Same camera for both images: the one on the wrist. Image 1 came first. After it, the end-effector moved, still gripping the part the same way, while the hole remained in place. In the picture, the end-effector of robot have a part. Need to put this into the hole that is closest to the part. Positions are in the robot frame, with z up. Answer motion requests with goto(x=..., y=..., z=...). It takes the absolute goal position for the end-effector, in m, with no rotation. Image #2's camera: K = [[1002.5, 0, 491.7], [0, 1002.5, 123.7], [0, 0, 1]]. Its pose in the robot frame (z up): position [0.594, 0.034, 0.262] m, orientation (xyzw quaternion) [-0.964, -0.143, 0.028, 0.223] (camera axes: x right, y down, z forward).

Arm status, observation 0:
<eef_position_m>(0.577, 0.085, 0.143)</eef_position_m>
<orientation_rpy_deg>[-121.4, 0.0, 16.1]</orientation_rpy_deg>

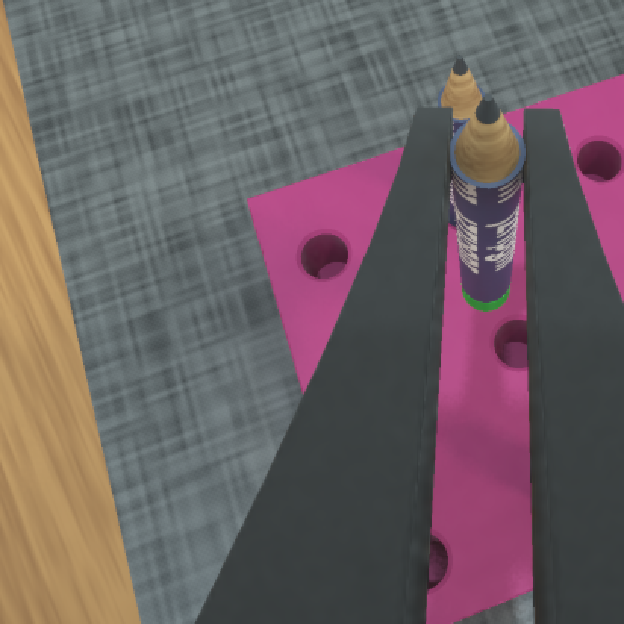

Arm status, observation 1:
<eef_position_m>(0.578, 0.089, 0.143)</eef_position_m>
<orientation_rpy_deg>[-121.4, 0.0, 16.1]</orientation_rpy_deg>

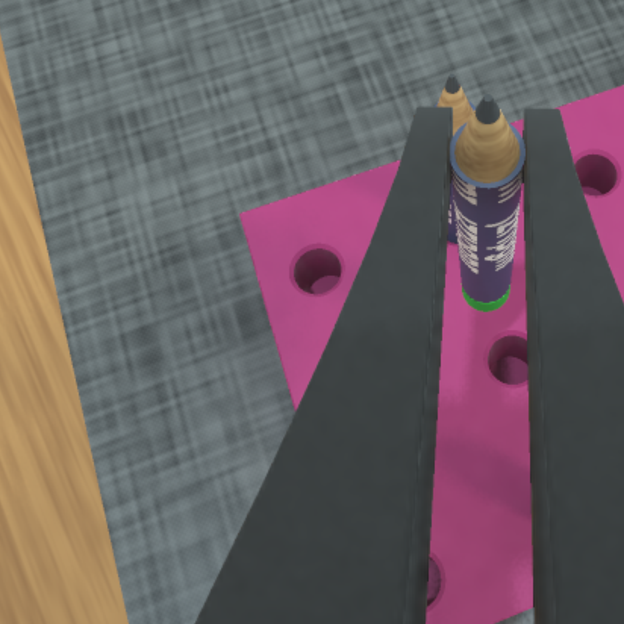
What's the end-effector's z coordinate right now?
0.143
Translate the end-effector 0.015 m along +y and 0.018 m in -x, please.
goto(x=0.560, y=0.104, z=0.143)
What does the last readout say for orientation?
[-121.4, 0.0, 16.1]
